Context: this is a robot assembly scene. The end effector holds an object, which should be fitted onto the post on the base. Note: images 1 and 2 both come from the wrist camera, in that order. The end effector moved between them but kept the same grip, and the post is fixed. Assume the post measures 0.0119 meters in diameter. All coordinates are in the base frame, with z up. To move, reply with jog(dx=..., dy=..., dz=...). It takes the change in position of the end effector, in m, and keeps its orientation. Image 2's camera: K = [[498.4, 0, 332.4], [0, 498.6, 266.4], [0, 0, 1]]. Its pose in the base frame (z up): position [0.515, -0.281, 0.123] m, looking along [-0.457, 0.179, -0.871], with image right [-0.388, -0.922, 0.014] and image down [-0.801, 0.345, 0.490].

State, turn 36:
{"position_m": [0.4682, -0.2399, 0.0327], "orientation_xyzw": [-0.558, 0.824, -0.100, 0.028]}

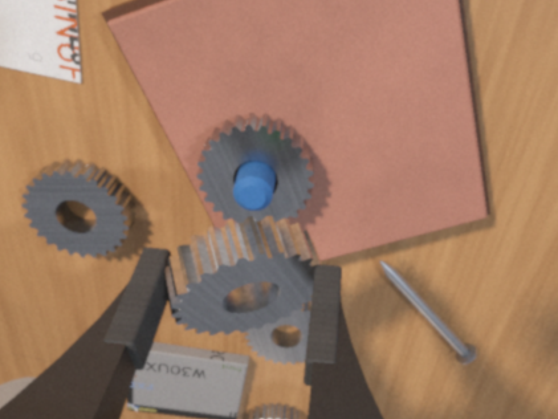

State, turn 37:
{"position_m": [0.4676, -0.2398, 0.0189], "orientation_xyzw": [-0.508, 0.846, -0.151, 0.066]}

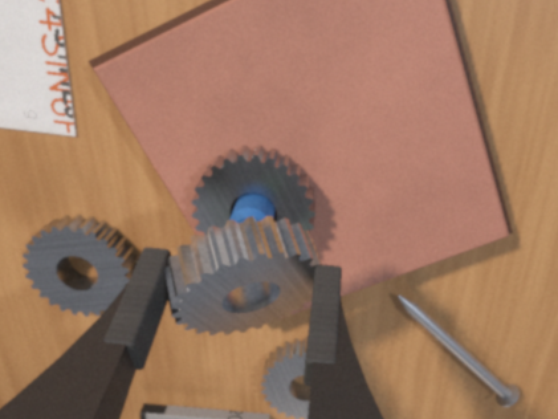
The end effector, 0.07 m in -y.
jog(dx=0.0000, dy=-0.0700, dz=0.0000)
